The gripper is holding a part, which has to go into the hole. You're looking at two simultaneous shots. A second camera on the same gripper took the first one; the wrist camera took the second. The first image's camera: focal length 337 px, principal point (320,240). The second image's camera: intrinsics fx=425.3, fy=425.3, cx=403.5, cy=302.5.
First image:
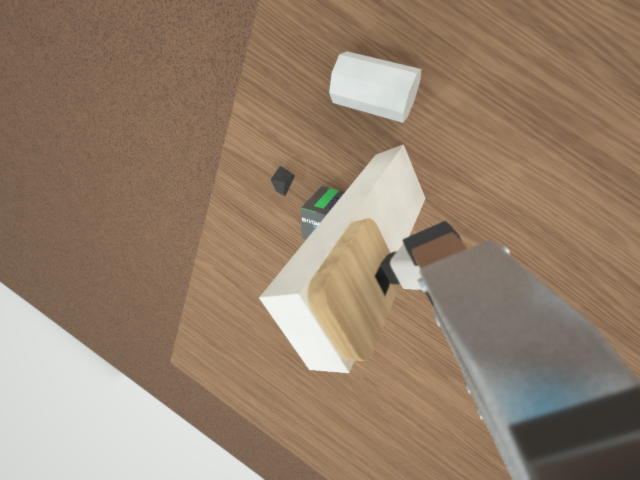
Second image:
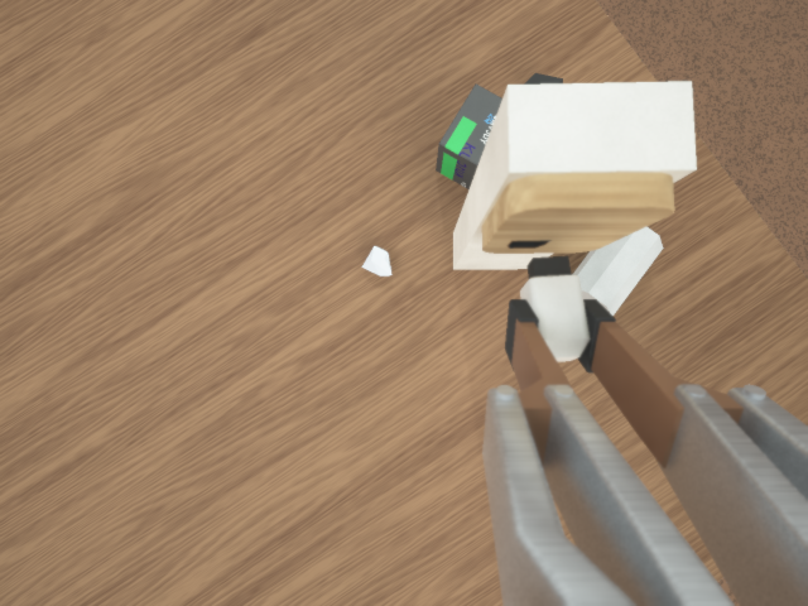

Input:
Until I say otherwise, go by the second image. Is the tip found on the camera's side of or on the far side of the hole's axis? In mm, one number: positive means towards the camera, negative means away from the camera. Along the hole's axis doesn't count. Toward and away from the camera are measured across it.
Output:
-2.2
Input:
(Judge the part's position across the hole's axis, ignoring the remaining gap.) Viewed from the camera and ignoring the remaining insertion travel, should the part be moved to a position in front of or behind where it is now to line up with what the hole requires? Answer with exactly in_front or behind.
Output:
in_front
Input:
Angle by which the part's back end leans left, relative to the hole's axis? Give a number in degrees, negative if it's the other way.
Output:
-6
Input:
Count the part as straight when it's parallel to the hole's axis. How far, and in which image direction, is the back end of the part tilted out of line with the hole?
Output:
6° to the right
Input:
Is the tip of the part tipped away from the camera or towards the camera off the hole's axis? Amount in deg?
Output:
away, 11°
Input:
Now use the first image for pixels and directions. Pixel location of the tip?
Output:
(391,266)
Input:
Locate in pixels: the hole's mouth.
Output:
(383,278)
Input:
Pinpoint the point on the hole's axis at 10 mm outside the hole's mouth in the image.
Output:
(399,276)
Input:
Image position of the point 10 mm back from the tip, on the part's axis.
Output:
(406,265)
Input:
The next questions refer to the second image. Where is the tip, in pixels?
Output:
(545,263)
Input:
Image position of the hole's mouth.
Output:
(526,244)
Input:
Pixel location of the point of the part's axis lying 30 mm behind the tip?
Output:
(555,335)
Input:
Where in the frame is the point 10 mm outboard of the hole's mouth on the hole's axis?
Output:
(527,268)
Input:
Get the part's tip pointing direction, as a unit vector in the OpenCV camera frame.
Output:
[-0.05, -0.96, 0.28]
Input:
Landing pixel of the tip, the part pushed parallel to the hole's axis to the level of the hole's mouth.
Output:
(544,244)
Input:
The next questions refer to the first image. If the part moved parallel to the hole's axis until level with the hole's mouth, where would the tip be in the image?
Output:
(378,267)
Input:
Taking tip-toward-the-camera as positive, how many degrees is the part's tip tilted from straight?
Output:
-11 degrees
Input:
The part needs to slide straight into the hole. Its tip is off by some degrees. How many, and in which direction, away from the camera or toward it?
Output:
11 degrees, away from the camera.
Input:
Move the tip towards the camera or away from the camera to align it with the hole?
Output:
away
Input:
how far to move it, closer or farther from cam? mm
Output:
farther, 4.1 mm
